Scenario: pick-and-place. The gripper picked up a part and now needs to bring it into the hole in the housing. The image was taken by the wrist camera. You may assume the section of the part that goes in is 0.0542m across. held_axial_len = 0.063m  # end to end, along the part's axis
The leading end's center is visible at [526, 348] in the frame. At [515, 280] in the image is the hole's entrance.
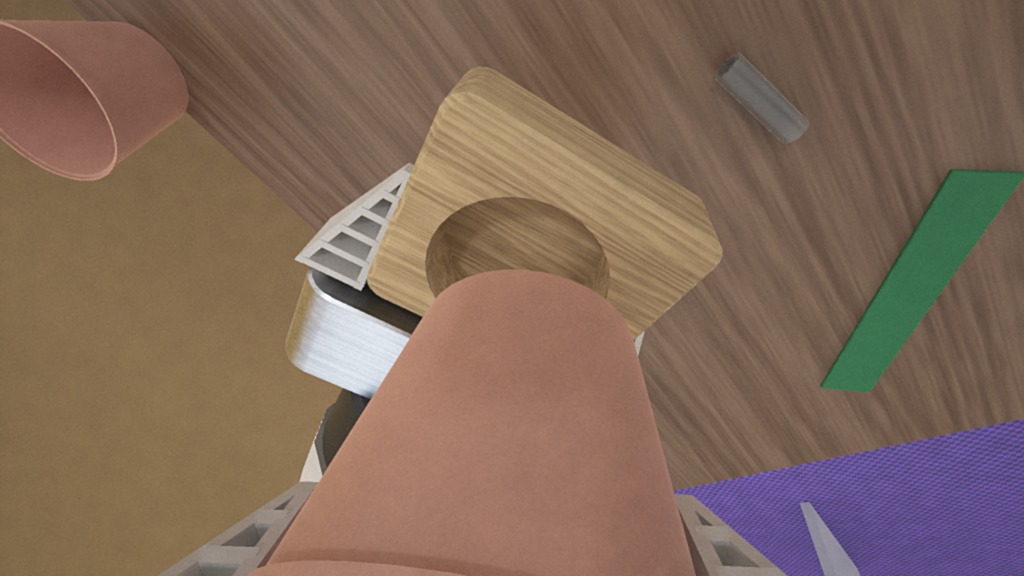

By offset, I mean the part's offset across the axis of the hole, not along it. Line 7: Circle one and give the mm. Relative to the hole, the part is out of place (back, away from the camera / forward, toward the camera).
Forward, toward the camera, 0.9 mm
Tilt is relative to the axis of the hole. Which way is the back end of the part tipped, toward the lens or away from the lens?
Away from the lens
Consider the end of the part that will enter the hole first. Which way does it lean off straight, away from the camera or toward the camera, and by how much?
Toward the camera, 4°
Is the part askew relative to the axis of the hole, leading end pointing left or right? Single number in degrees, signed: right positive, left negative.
0
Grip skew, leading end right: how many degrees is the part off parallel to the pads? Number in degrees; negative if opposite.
6
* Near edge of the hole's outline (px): [528, 198]
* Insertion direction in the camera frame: [0.13, -0.62, 0.77]
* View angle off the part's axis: 51°
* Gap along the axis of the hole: 28.3 mm
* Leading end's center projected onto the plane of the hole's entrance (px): [535, 281]
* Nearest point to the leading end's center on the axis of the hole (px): [502, 346]
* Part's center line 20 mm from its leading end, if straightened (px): [517, 413]
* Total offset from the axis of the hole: 6.3 mm
